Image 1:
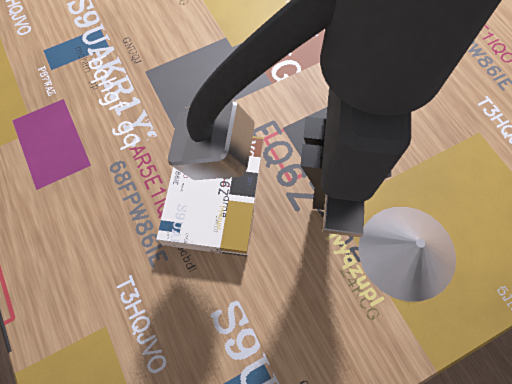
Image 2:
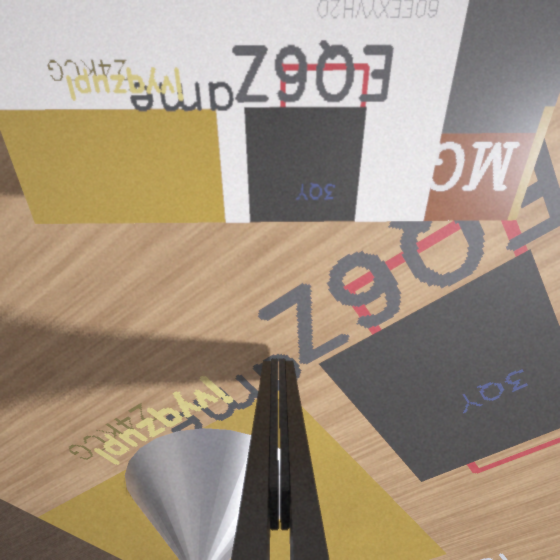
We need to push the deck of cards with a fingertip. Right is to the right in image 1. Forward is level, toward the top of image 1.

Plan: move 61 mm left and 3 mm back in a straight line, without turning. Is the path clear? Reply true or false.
false
